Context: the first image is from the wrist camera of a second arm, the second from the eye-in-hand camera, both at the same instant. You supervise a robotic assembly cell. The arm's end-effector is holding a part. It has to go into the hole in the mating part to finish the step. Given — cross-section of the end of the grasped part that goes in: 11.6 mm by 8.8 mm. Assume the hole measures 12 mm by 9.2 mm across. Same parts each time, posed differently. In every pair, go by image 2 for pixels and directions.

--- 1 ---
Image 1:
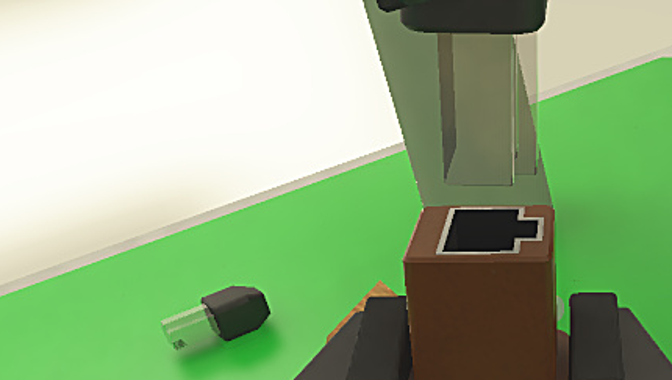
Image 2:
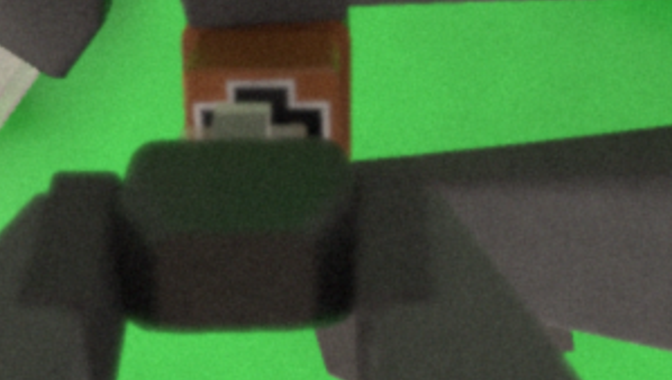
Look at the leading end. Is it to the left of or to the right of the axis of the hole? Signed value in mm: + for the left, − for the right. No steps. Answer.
1.5
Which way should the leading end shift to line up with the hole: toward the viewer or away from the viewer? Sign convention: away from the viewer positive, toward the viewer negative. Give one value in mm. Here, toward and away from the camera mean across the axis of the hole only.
0.0
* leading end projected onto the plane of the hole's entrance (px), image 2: [247, 139]

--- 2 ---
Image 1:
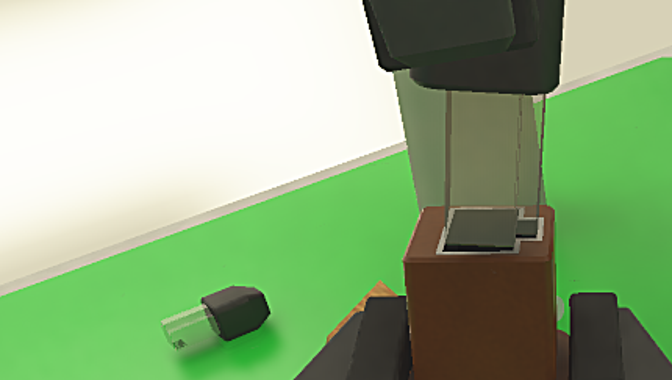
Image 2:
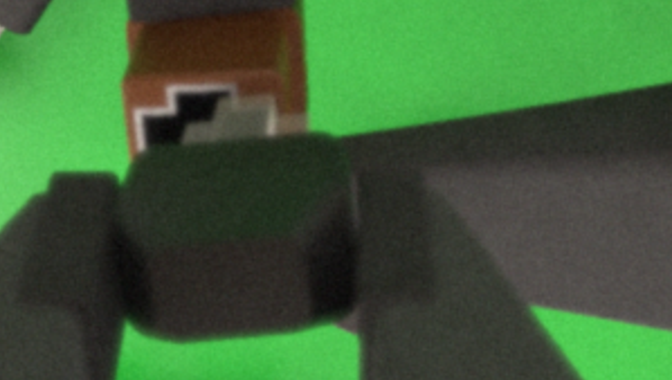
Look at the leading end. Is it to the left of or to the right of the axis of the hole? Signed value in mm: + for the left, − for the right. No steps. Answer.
-4.5
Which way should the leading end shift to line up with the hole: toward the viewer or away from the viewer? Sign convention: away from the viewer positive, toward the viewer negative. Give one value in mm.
1.3
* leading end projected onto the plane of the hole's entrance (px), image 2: [254, 141]

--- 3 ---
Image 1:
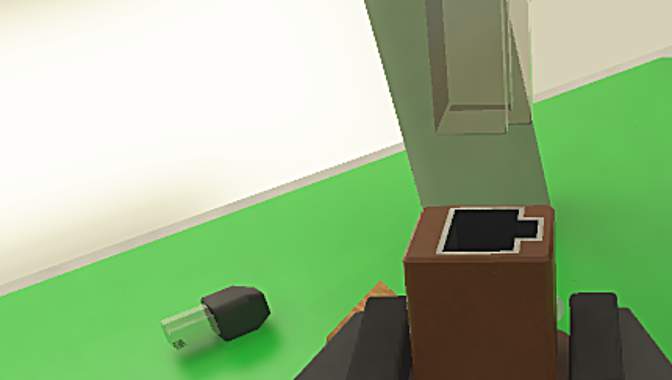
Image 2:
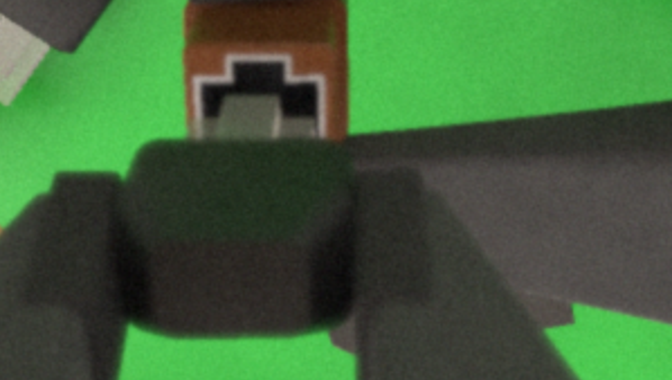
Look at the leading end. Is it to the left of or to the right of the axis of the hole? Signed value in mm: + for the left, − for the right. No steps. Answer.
0.0
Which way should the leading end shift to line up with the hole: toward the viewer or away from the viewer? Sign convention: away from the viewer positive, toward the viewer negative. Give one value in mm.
0.0
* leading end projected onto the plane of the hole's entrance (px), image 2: [260, 114]

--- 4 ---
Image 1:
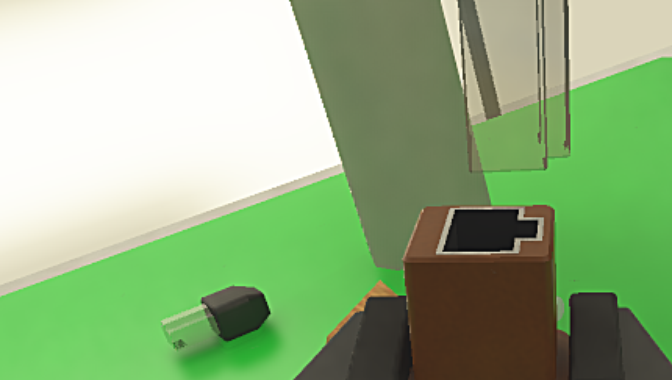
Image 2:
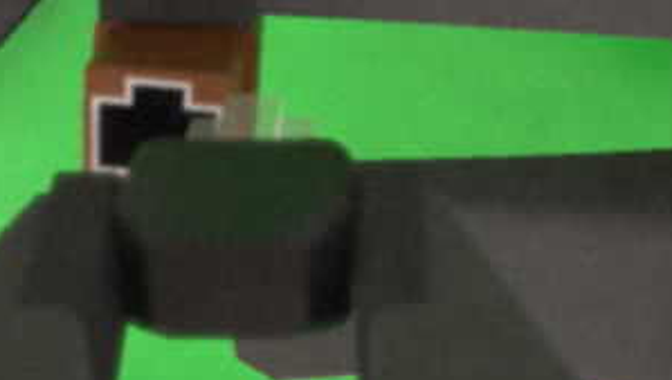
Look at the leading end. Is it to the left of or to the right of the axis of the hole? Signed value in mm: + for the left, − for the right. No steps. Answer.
-9.7
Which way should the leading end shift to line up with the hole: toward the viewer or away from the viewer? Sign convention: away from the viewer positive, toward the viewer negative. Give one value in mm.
5.7
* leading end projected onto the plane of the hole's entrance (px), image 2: [262, 114]
